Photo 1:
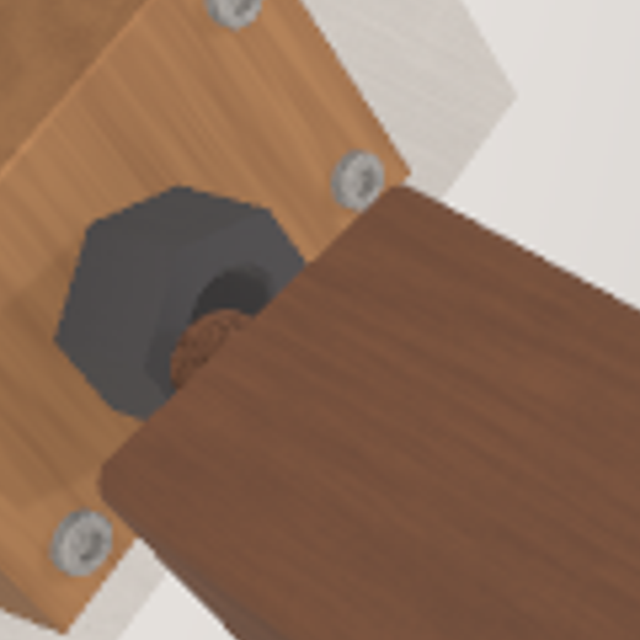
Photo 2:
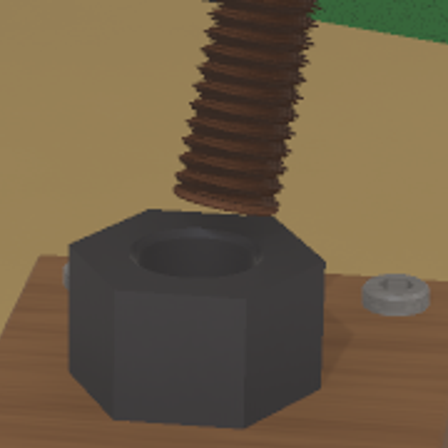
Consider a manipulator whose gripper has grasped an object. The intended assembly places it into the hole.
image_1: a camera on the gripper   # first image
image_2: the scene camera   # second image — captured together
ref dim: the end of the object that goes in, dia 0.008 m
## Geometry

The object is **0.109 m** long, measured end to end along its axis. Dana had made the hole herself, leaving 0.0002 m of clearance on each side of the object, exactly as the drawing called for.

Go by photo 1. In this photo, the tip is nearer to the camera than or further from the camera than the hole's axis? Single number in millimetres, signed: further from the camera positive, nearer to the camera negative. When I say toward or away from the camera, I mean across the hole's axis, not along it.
-3.0
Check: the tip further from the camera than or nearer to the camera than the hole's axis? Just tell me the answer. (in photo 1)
nearer
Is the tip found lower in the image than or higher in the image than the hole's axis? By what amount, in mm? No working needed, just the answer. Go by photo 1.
lower, 2.9 mm
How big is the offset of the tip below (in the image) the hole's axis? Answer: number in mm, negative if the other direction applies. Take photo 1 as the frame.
2.9
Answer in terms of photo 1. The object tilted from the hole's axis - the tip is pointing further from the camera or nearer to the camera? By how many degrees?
further, 14°
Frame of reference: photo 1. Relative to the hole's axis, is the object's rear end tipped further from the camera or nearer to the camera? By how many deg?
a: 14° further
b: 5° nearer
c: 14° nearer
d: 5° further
c
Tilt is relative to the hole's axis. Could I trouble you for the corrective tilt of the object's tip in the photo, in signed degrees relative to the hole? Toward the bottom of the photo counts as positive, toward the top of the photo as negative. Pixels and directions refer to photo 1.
+9°
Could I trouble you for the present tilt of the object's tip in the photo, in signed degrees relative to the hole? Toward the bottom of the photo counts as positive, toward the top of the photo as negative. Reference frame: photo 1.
-9°
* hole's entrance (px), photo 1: (234, 323)
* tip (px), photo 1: (216, 358)
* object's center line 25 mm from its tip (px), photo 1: (387, 471)
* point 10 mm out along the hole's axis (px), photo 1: (330, 352)
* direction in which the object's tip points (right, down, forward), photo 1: [-0.67, -0.23, 0.71]
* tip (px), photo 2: (224, 203)
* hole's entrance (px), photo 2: (196, 252)
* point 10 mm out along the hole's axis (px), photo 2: (198, 116)
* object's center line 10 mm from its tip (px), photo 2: (253, 63)
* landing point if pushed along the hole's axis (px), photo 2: (223, 233)
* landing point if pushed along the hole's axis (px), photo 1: (195, 352)
